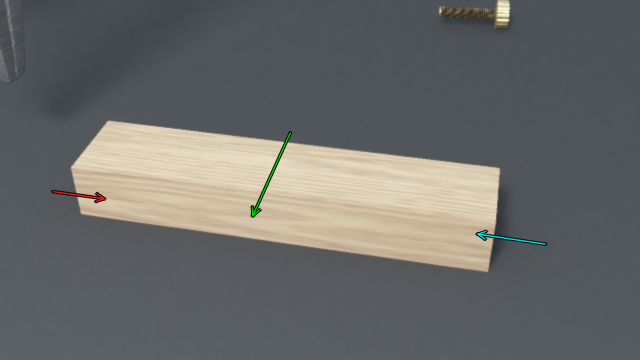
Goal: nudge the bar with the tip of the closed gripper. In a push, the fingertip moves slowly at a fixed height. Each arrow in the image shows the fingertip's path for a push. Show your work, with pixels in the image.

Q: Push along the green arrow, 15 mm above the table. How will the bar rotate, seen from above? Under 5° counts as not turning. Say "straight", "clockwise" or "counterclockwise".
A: Center of mass: (285, 191)
Path: (290, 132) to (252, 215)
Looking along the push, its line passes 10 mm right of the center of mass.
Pushing on the right turns it counterclockwise.
Answer: counterclockwise
